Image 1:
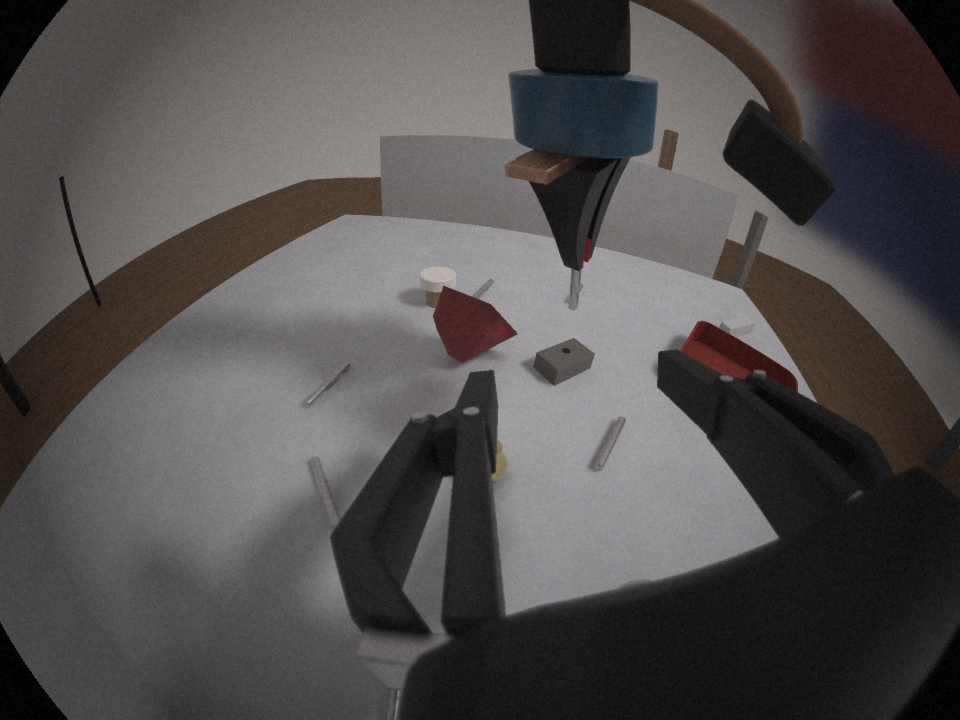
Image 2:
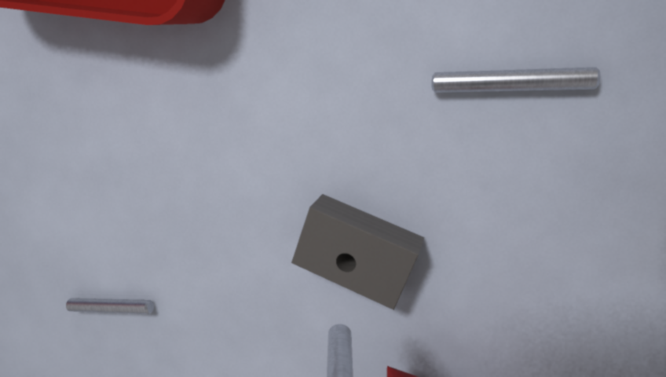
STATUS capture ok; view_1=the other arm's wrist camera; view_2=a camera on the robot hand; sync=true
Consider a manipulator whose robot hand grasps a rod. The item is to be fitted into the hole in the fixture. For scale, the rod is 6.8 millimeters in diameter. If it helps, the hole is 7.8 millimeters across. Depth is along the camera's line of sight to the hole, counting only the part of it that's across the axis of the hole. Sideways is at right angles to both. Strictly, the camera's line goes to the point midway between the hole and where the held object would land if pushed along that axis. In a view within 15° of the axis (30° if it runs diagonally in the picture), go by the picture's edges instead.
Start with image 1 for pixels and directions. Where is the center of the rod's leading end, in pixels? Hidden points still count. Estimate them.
(572, 308)
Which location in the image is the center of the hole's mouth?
(566, 350)
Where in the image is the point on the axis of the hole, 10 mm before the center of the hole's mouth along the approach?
(568, 340)
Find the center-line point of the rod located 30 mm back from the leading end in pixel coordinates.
(575, 274)
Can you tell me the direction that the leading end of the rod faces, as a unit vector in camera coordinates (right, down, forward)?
[0.12, 0.62, 0.78]
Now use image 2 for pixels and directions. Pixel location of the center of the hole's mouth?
(345, 262)
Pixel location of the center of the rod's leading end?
(339, 332)
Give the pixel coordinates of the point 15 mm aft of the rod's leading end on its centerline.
(339, 365)
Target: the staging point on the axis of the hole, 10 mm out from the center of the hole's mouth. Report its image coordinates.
(338, 274)
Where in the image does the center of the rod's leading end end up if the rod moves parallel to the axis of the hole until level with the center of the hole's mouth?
(373, 264)
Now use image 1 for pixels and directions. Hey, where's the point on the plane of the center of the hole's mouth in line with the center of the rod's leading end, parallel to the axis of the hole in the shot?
(560, 356)
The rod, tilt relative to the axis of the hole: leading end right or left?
right
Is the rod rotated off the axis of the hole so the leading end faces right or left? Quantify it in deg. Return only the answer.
right, 6°
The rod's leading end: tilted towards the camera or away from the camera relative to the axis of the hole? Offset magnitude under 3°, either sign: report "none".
away
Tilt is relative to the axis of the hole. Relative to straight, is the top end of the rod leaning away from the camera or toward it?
It leans 15 degrees toward the camera.
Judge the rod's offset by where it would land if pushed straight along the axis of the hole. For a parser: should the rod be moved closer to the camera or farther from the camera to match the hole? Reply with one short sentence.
It should be moved farther from the camera.
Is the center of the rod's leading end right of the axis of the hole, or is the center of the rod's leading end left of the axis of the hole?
left
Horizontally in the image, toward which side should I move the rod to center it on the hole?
The right.
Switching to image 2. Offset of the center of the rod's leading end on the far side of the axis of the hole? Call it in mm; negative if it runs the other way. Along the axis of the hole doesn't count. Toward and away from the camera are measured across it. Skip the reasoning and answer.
-5.0
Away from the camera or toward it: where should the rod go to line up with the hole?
Away from it
